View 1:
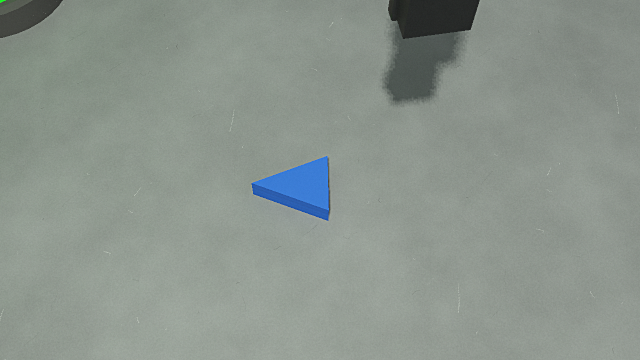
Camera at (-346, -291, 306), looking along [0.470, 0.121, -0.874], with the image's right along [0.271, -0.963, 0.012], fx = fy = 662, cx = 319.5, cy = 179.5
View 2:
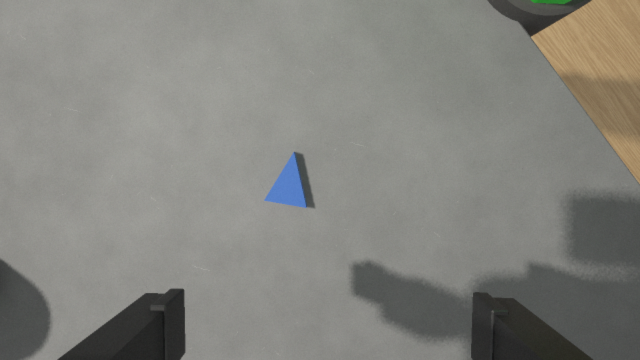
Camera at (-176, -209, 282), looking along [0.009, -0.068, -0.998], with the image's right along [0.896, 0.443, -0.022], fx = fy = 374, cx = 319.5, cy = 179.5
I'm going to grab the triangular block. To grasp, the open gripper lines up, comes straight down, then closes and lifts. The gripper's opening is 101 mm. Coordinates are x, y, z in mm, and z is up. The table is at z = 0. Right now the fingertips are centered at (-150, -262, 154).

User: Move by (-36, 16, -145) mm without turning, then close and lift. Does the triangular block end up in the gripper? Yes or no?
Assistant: Yes

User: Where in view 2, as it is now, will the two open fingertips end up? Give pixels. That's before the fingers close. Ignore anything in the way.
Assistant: (225, 193) and (361, 194)

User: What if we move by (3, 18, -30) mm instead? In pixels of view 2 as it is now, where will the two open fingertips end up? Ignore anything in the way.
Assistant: (235, 258) and (470, 260)

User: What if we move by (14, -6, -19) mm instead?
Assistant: (227, 327) and (477, 331)
